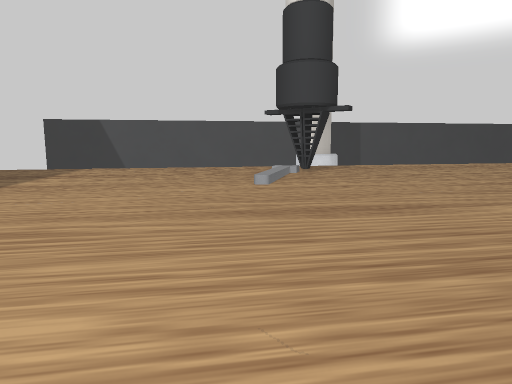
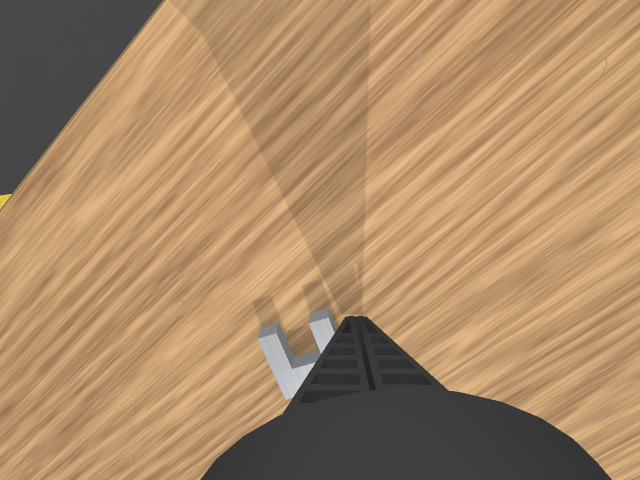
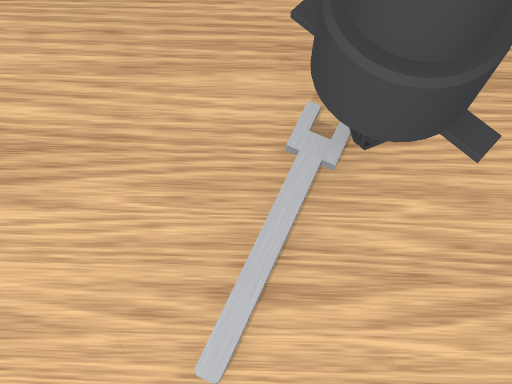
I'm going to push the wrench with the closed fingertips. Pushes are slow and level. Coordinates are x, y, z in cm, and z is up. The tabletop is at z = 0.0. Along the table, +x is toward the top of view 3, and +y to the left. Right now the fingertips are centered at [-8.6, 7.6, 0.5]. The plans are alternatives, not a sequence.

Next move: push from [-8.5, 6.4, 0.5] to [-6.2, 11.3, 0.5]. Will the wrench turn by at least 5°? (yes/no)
yes

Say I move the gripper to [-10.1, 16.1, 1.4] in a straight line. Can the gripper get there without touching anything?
No

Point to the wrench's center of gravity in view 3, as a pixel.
[279, 223]
